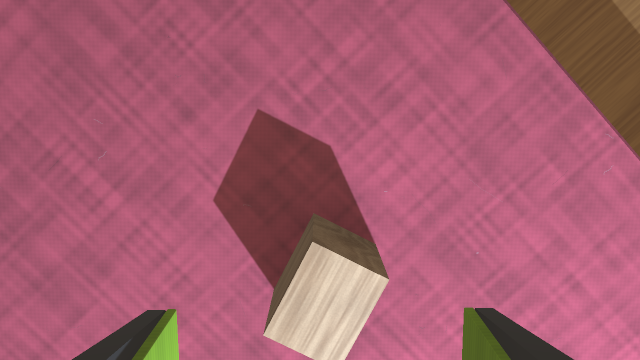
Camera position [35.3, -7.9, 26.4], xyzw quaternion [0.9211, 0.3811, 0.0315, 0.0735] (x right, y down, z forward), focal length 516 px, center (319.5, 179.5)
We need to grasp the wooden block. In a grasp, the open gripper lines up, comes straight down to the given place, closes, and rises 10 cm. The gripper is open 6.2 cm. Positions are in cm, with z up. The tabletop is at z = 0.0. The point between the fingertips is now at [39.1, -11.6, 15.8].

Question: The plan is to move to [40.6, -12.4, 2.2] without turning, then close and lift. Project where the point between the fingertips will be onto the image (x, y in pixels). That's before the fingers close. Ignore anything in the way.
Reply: [330, 240]

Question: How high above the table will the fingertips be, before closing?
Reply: 2.2 cm

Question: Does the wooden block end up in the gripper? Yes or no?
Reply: Yes

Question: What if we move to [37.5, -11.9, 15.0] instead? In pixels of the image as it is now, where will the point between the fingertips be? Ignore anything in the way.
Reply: [263, 290]
